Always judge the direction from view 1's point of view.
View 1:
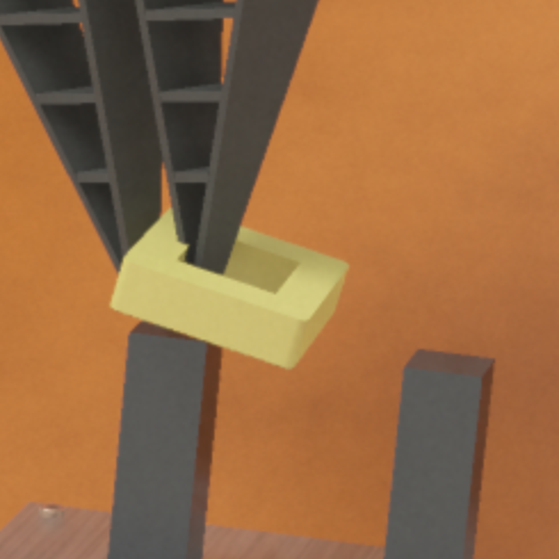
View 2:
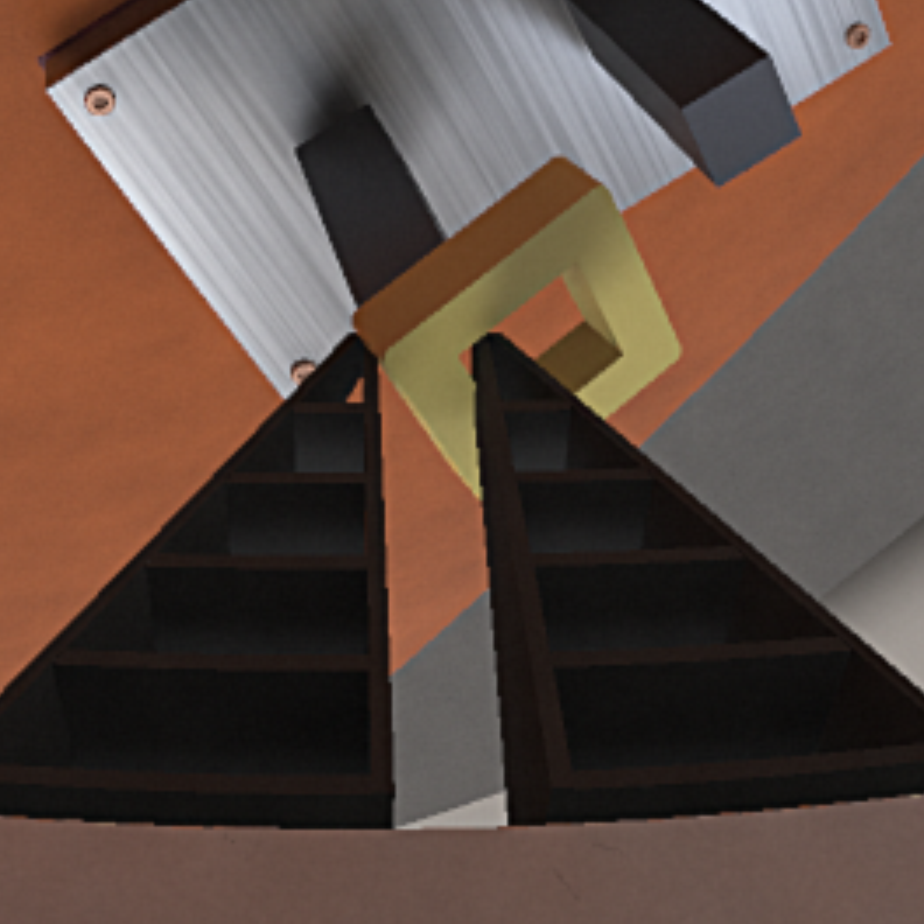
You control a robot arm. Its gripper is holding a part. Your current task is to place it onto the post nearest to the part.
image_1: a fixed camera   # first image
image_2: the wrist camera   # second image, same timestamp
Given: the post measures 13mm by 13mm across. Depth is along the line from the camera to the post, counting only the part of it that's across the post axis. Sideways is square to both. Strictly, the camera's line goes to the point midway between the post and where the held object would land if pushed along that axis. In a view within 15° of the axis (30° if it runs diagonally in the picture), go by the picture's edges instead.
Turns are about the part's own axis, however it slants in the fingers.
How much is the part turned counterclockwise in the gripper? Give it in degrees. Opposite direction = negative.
29

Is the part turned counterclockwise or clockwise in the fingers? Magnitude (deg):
29° counterclockwise
